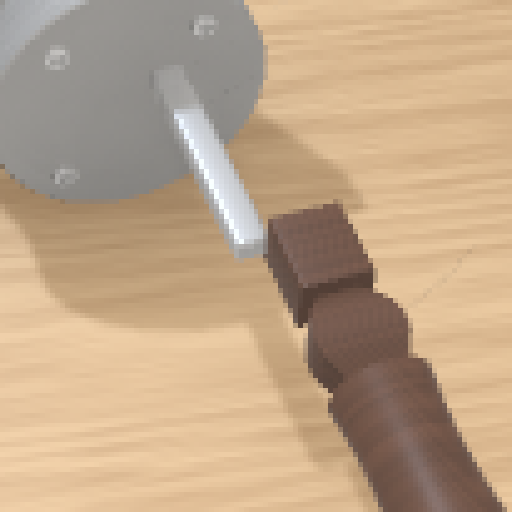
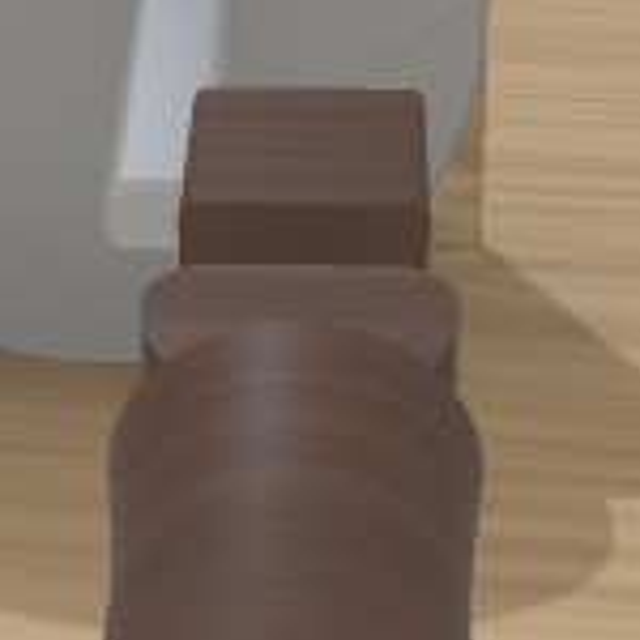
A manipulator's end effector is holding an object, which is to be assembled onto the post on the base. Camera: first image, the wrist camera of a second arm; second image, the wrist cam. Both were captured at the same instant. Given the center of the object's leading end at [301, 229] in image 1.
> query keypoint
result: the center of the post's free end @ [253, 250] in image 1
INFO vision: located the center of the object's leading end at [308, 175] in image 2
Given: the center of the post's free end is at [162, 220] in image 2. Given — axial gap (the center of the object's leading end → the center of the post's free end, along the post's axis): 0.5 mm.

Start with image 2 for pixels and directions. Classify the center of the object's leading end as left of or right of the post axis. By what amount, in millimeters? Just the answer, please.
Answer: 9 mm right

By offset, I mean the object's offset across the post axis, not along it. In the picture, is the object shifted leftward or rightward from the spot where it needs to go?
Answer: It's shifted rightward.

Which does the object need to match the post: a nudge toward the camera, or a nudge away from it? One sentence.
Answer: It needs a nudge away from the camera.

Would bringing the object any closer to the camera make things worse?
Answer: Yes

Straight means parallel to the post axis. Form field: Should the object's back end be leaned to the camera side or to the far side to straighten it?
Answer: The back end should be leaned 2° to the camera side.

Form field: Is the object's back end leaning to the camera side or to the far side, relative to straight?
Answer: The back end leans 2° to the far side.

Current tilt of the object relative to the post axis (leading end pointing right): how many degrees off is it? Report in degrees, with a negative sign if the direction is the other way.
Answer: 1
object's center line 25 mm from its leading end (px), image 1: [353, 333]
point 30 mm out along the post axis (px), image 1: [315, 375]
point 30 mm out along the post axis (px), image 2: [137, 442]
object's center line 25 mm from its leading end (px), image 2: [300, 364]
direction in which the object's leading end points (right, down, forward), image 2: [0.03, -0.47, 0.88]
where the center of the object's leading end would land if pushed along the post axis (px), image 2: [308, 172]
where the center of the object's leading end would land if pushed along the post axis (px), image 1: [300, 227]
